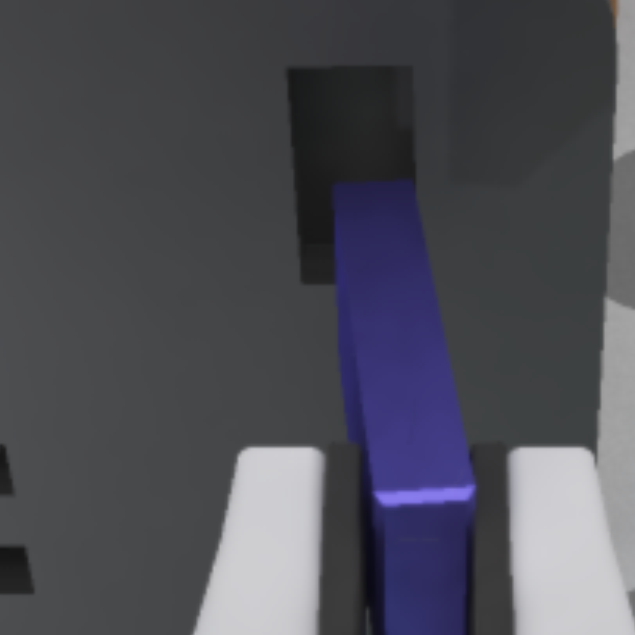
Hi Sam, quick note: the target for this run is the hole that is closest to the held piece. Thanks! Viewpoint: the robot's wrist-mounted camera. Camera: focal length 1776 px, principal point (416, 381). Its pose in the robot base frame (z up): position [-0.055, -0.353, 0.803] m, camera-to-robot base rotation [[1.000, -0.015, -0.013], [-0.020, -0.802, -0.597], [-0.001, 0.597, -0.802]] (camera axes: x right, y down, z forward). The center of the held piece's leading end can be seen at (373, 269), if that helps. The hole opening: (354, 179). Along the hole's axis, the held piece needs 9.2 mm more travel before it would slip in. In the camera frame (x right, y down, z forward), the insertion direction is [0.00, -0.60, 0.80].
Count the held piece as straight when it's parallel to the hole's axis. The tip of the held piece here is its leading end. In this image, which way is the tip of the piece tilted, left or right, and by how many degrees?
Left, 6 degrees
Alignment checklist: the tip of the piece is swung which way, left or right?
left
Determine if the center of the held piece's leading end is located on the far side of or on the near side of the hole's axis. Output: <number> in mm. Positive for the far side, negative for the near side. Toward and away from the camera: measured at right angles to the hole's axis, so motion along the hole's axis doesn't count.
2.5
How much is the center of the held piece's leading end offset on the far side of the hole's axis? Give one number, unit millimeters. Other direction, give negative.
2.5
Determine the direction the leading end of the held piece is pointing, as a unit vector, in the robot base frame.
[-0.11, 0.00, -0.99]
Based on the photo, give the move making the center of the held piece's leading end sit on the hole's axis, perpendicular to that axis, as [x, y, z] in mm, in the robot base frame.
[-1.6, 2.6, 0.0]
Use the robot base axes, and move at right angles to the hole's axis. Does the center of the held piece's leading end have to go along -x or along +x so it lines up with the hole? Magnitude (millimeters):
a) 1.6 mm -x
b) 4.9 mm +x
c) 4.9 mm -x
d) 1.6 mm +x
a
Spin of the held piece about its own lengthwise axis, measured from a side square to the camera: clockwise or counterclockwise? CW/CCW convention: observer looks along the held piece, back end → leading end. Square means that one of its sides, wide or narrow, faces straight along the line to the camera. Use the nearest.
clockwise
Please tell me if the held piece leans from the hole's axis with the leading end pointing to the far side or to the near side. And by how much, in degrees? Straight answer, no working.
0°
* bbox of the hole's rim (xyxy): [286, 65, 418, 284]
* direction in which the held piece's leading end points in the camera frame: [-0.10, -0.59, 0.80]
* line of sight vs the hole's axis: 30°
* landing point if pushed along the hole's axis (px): (376, 207)
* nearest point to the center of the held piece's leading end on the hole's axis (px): (351, 241)
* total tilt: 6°
